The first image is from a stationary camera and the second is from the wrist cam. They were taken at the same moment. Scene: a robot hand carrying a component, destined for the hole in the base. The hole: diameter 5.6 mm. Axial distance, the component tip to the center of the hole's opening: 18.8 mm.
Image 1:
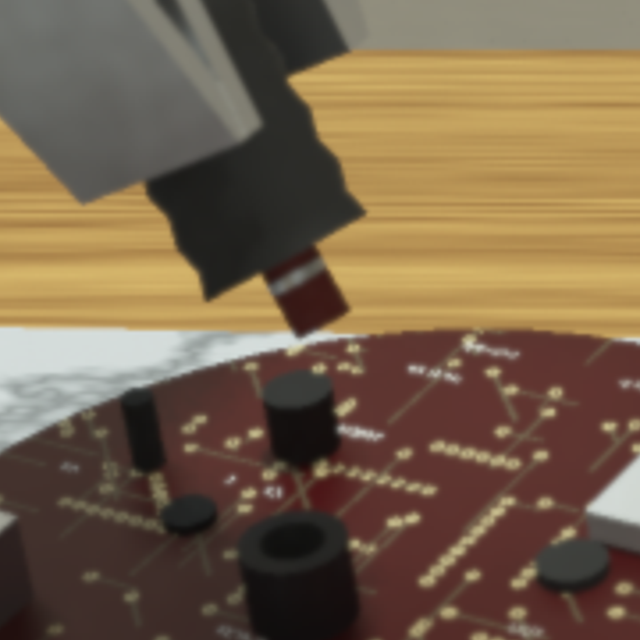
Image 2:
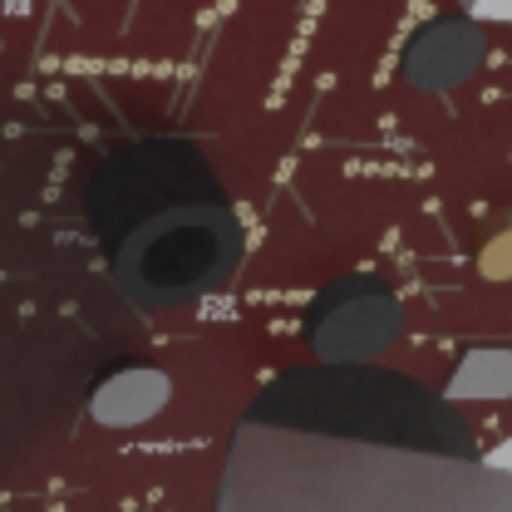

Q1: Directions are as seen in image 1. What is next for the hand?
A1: Tilt the component's back end 19° right and 27° towards the camera, pivoting on its leading end. Move the component 5.4 mm left and 0.7 mm towards the camera. Then guide it straight in.
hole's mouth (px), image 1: (292, 541)
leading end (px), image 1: (324, 325)
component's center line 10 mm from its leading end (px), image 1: (263, 215)
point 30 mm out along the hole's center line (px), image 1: (235, 217)
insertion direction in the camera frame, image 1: [0.13, 0.89, 0.44]
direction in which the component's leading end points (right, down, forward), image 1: [0.48, 0.88, 0.00]
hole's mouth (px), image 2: (180, 257)
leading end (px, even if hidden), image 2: (362, 416)
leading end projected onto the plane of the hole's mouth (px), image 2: (250, 211)
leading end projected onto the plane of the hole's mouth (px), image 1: (357, 524)
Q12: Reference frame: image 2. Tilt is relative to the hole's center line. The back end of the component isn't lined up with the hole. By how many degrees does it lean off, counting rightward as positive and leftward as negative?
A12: -19°
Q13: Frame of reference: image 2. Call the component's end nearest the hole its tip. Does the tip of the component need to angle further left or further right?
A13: Further left
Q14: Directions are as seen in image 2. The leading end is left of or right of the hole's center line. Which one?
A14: right
